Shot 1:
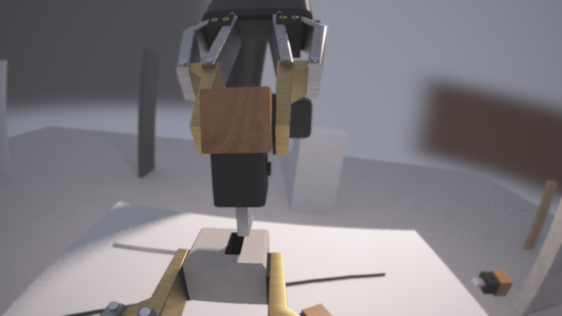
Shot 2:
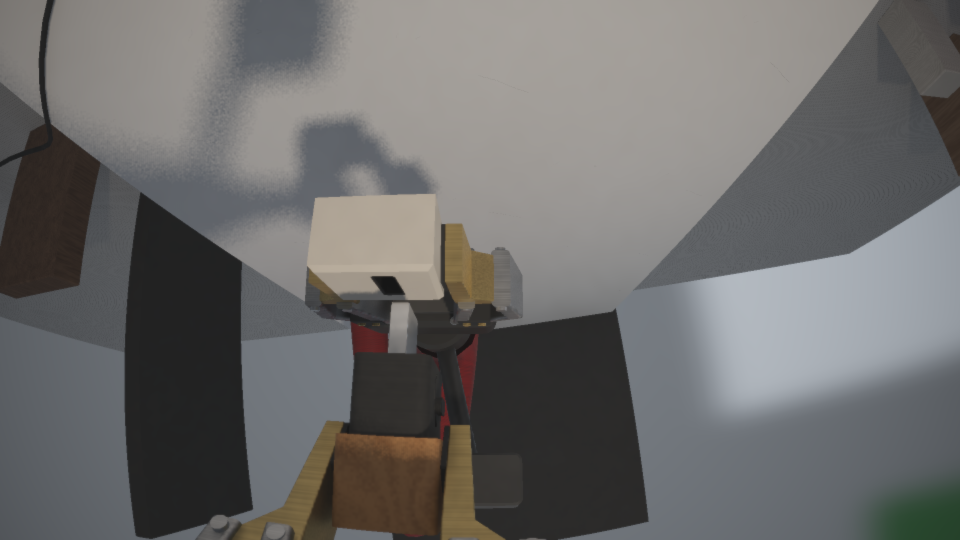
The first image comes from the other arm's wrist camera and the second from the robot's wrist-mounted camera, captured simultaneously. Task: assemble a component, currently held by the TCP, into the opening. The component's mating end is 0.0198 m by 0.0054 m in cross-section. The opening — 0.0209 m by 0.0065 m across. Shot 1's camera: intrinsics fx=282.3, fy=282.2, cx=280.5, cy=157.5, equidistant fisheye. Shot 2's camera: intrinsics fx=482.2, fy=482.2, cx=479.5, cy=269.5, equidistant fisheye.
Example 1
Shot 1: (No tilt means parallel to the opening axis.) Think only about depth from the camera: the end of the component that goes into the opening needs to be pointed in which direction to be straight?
Away from the camera

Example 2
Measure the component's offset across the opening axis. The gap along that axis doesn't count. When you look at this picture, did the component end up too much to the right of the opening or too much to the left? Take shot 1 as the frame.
right

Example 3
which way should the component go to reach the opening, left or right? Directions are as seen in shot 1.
left
